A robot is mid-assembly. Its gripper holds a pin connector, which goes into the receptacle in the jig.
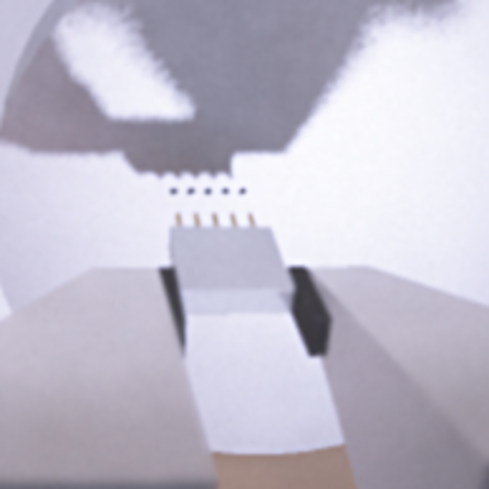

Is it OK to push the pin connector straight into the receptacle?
Yes. It's lined up and straight, so slide it straight in.
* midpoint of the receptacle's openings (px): x=208, y=191
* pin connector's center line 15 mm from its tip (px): x=229, y=273
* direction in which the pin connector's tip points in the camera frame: [0.00, -0.45, 0.89]
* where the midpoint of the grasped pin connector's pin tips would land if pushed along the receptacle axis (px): x=208, y=191
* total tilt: 0.1 deg
